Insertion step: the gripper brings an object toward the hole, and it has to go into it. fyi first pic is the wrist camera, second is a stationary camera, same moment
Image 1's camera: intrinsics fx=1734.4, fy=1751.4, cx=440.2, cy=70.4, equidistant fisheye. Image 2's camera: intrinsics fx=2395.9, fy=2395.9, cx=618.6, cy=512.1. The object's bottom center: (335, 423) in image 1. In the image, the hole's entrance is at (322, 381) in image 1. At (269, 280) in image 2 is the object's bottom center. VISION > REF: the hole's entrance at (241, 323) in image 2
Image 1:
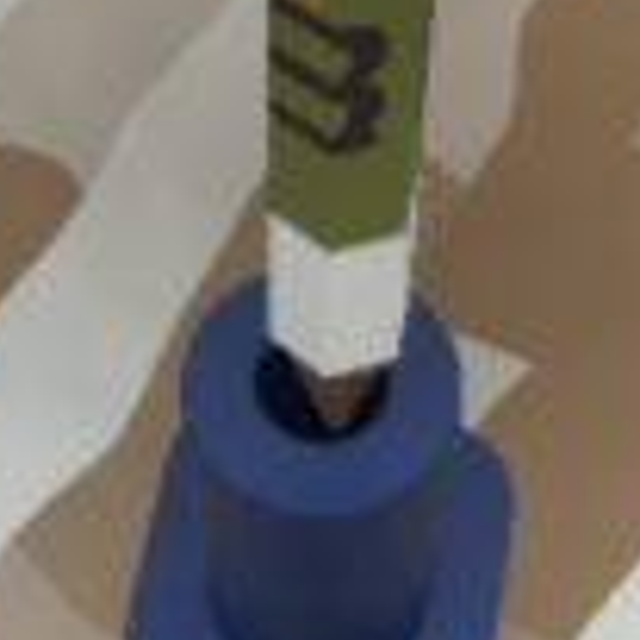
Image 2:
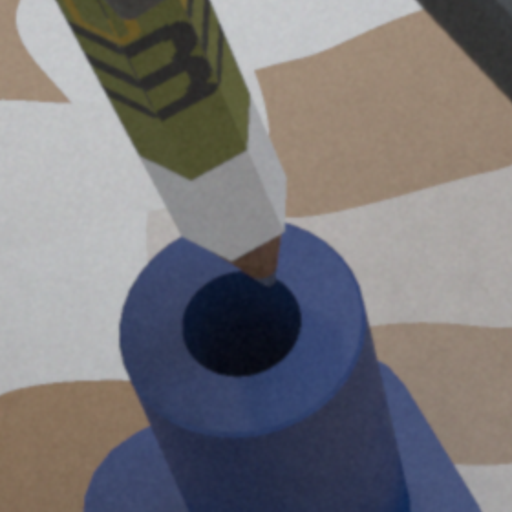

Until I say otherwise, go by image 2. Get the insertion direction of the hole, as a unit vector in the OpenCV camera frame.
[0.01, 0.39, 0.92]

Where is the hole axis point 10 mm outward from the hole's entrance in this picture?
(224, 273)

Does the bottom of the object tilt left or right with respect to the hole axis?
Right

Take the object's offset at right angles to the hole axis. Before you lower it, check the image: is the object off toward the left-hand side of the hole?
No

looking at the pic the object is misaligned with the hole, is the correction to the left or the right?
to the left

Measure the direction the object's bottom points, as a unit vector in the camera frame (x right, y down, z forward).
[0.07, 0.35, 0.93]

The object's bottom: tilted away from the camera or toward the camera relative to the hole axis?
Away

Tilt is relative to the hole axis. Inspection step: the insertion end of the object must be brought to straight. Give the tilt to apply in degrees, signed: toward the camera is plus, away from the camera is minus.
2°

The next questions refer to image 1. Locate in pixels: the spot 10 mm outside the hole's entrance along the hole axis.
(323, 322)

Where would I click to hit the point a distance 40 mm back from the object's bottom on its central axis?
(348, 96)

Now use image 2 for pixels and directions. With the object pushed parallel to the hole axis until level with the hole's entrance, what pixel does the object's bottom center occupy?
(271, 288)

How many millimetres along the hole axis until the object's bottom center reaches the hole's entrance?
1.4 mm

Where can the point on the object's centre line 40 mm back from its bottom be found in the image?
(166, 65)

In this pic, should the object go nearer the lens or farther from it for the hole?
Nearer

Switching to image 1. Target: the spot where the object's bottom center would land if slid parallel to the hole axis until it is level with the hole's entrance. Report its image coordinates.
(335, 430)

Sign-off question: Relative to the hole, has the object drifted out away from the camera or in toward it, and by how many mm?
In toward the camera, 4.5 mm

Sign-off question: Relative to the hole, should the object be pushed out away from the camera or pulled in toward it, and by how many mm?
Out away from the camera, 4.5 mm
